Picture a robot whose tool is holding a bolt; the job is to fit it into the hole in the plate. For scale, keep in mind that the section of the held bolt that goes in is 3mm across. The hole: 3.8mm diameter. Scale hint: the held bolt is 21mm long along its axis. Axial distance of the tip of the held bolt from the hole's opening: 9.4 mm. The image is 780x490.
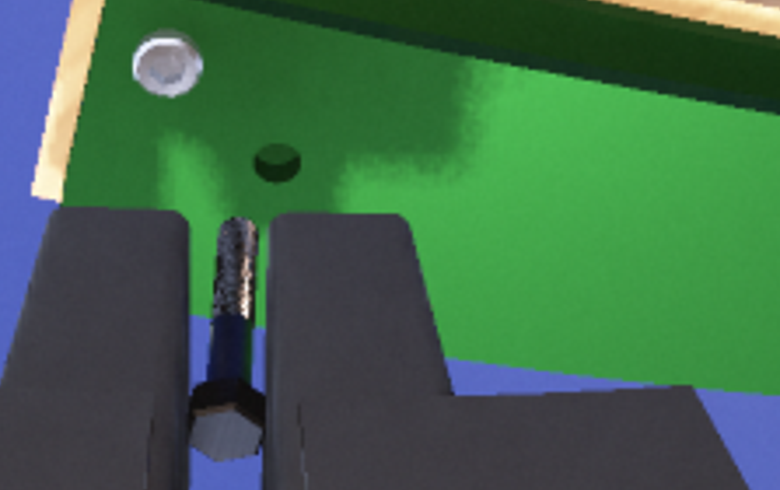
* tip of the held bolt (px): (238, 232)
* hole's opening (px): (277, 163)
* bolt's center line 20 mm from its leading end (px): (226, 421)
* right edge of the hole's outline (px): (301, 163)
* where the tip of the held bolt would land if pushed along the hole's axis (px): (239, 160)

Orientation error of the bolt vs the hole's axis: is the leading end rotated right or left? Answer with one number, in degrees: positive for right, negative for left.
2

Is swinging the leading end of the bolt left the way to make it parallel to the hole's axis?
yes

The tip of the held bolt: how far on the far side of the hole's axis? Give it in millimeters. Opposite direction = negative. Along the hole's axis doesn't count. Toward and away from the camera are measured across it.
-0.3

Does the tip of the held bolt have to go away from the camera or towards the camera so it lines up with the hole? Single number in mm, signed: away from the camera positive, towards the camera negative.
0.3
